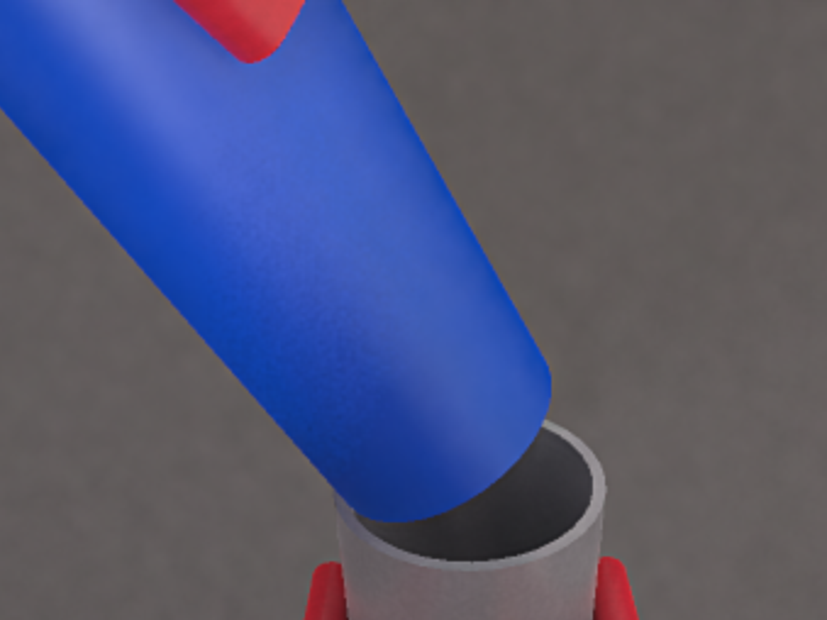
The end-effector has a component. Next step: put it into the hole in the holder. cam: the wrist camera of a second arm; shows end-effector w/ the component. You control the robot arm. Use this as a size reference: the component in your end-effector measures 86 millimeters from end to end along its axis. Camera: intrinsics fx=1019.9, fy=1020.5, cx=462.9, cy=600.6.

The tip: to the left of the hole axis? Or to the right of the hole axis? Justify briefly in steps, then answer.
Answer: Tip at (439, 425), hole at (469, 480)
Gap along the axis ≈ 6.8 mm
Pushed straight in, it lands at (441, 472)
Its miss has a component of 27.7 px to the left
Scale that way ≈ 8.24 px/mm
Offset = 27.7 / 8.24 = 3.4 mm
=> Left
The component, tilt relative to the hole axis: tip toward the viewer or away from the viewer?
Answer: Away
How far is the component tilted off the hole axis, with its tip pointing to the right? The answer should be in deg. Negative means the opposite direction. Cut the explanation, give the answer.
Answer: 27
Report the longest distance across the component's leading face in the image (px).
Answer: 244 px
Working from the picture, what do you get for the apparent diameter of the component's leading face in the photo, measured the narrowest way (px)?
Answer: 144 px
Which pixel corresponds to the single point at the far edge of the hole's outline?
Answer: (466, 412)
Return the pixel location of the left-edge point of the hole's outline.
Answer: (345, 482)
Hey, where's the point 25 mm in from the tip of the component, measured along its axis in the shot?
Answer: (321, 258)
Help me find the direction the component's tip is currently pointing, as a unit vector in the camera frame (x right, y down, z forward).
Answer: [0.46, 0.55, 0.70]
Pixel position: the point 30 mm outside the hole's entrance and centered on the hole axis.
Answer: (467, 239)
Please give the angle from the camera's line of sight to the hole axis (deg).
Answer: 53 deg
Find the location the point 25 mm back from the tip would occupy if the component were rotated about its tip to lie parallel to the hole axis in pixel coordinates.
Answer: (433, 214)
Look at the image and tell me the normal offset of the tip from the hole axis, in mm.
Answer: 3.8 mm
